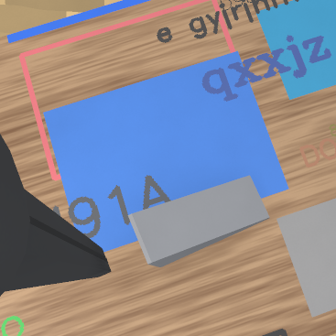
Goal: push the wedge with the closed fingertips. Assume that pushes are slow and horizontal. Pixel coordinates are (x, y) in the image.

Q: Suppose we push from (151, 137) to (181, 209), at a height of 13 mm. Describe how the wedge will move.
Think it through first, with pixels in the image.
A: In the image, it goes mostly down.
The center of mass is at (189, 224).
The push's line passes through the center of mass.
Pushing down, through the center of mass, slides it with almost no turn.
Answer: It slides along with almost no turn.
